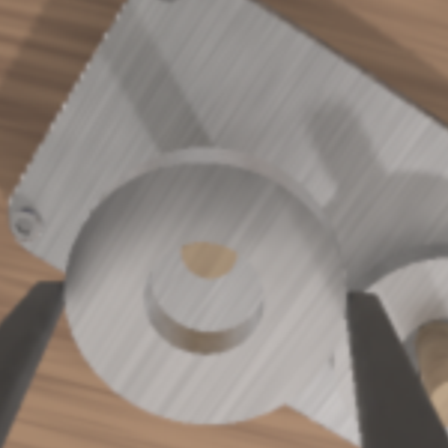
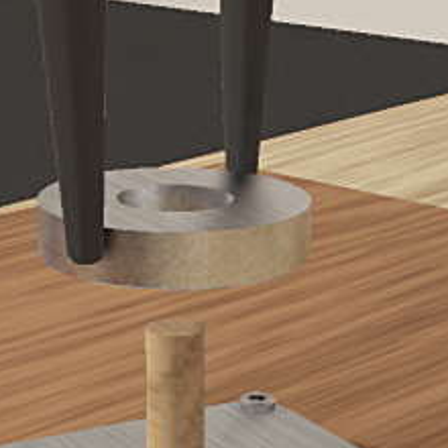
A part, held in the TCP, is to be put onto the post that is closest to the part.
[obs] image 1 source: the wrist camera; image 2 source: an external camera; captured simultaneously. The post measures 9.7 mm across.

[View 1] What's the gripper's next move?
It's lined up and straight, so slide it straight on.
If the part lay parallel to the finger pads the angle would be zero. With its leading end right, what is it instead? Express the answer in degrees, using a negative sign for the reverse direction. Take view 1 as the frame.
+1
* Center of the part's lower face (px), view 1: (208, 278)
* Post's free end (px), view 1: (209, 252)
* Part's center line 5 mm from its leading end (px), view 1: (205, 290)
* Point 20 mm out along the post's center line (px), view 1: (199, 296)
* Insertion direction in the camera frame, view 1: [0.04, -0.42, 0.90]
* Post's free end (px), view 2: (175, 327)
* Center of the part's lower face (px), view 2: (174, 252)
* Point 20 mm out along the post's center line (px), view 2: (176, 207)
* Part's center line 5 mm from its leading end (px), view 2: (174, 222)
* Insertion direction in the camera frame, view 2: [-0.01, 0.92, 0.38]
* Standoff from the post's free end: 13 mm
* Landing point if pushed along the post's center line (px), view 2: (174, 328)
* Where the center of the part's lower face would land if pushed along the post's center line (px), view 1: (213, 251)
